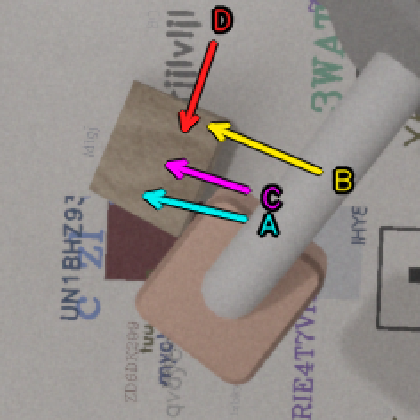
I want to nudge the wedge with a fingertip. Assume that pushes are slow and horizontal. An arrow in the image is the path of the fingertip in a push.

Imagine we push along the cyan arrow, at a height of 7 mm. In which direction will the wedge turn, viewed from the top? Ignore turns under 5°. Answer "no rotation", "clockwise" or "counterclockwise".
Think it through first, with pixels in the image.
The push goes from (244, 219) to (146, 196).
In the image, it goes mostly left.
The center of mass is at (170, 161).
The push's line passes below the center of mass.
Pushing left, below the center of mass, turns it clockwise.
Answer: clockwise
